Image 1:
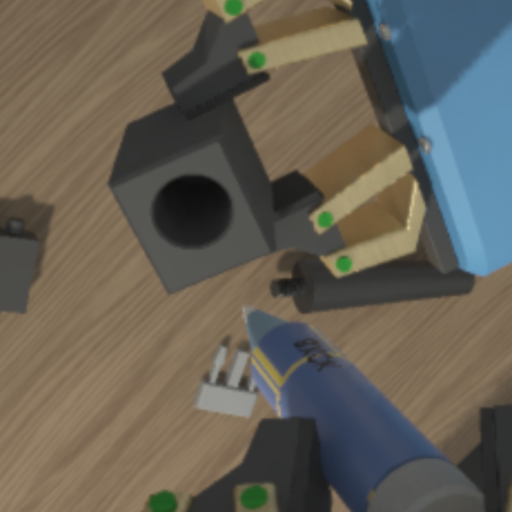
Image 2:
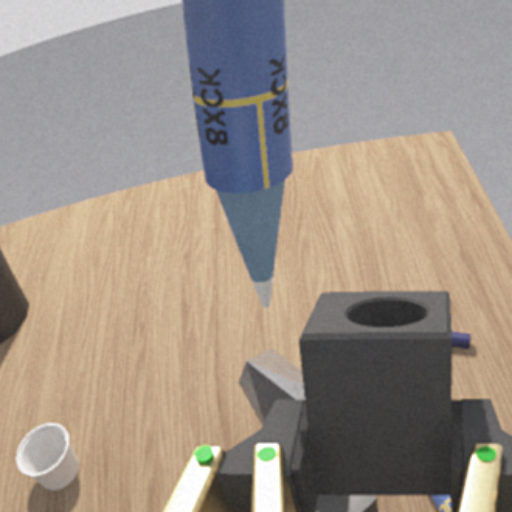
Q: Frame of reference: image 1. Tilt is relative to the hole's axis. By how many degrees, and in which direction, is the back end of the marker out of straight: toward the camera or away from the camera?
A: 12°, toward the camera
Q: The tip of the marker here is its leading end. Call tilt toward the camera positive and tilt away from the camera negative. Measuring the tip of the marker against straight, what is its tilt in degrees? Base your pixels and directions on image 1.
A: -12°
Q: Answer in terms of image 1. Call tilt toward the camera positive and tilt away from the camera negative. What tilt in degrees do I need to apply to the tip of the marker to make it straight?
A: +12°
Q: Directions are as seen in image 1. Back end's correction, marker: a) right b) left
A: b
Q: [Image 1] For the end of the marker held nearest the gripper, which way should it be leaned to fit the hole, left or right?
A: left
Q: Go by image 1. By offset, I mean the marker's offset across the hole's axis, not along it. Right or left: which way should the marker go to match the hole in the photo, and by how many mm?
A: Left, 13.9 mm
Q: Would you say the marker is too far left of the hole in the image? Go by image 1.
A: No
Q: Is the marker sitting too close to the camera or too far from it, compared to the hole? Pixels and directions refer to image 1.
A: Too far
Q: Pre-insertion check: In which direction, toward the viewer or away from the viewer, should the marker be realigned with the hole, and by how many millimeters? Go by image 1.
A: Toward the viewer, 24.8 mm
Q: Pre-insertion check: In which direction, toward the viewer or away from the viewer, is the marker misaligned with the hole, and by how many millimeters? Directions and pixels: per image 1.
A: Away from the viewer, 24.8 mm
